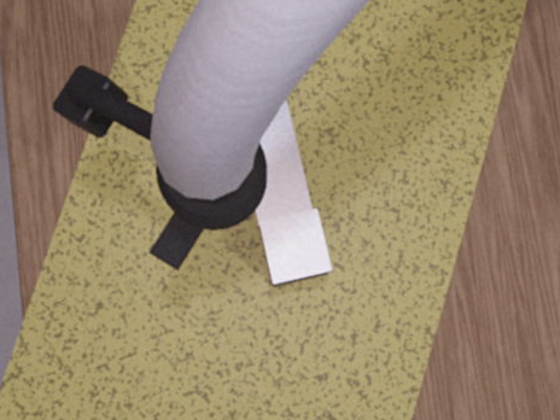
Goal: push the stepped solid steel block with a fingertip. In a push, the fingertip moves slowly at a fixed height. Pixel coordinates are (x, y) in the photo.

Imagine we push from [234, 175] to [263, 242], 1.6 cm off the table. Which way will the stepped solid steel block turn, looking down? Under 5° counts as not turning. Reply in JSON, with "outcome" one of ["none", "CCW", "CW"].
{"outcome": "CCW"}
